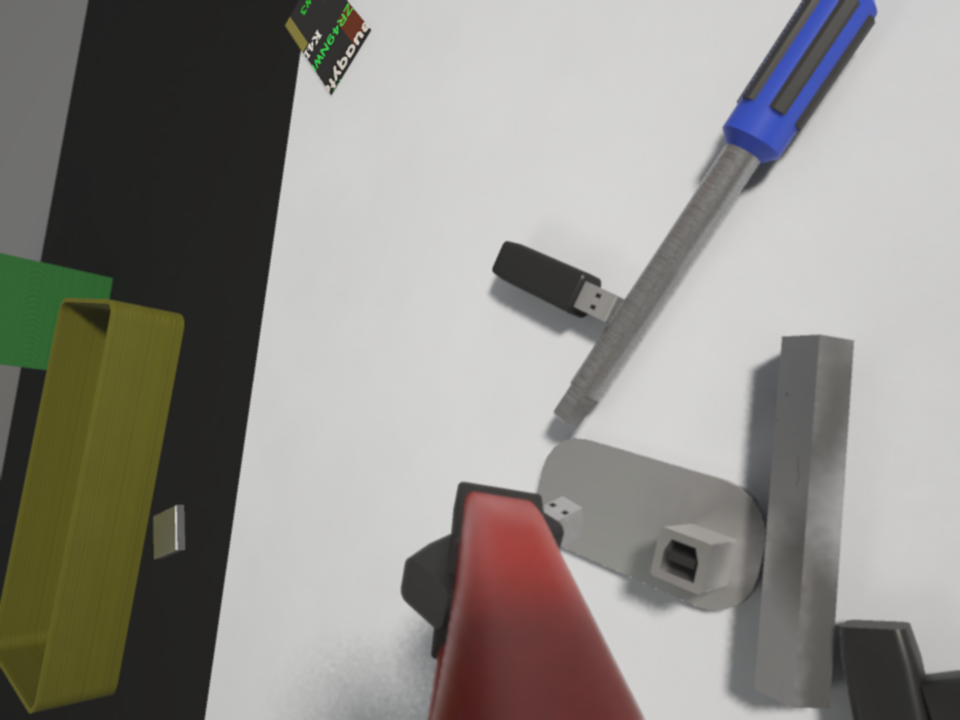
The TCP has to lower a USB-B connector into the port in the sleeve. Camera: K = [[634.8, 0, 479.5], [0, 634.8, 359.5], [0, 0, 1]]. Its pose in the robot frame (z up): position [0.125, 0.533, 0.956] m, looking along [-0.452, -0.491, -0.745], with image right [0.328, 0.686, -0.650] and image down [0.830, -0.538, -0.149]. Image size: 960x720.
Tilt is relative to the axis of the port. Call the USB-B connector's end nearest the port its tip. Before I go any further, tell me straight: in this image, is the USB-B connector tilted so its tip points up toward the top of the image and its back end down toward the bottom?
Yes
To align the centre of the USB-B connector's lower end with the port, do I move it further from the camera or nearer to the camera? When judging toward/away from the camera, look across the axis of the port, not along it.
nearer
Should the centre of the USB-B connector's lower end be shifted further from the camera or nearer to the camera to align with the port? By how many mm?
nearer, 19.5 mm
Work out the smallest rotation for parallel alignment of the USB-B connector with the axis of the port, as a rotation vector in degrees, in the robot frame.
[-10, -12, 0]
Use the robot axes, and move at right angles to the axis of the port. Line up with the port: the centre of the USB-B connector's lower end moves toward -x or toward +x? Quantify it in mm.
+x, 17.8 mm
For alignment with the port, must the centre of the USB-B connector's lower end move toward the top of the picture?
no
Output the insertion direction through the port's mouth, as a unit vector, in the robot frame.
[0.00, 0.00, -1.00]
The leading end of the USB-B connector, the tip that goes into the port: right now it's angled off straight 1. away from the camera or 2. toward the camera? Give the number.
2
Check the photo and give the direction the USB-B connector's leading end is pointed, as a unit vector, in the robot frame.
[-0.21, 0.17, -0.96]
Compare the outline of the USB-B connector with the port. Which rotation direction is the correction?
Counterclockwise
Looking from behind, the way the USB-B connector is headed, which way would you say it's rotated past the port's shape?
Clockwise.
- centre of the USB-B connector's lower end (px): (569, 514)
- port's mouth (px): (680, 559)
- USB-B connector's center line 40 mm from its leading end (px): (448, 579)
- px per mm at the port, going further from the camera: 4.2
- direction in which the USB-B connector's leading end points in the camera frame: [0.67, -0.13, 0.73]
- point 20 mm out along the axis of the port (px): (638, 568)
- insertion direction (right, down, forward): [0.65, 0.15, 0.75]
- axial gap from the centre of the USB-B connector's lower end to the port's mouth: 12.0 mm
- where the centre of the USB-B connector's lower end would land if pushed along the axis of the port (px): (595, 513)
